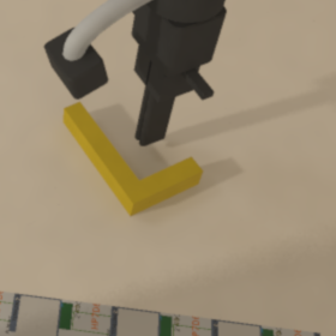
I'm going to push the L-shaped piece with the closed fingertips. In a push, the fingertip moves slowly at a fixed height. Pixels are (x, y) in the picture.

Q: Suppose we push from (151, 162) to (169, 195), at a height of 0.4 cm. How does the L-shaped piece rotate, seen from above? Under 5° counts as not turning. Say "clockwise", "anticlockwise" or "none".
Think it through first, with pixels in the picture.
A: In the picture, it goes mostly down.
The center of mass is at (124, 164). Projected to the push's height, it's at (123, 168).
The push's line passes right of the center of mass.
Pushing down, right of the center of mass, turns it clockwise.
Answer: clockwise
